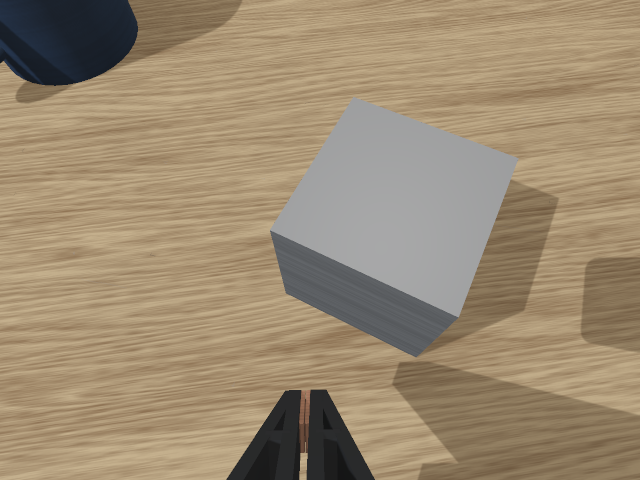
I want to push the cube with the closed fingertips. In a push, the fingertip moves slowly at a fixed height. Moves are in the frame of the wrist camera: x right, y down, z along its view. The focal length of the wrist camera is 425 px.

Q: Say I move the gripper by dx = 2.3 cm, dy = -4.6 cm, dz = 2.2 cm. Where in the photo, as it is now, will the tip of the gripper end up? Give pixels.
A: (379, 232)

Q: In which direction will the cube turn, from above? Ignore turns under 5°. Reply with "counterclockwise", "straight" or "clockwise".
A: straight

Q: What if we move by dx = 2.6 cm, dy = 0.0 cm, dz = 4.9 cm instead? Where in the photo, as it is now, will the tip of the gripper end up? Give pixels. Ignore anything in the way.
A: (378, 354)
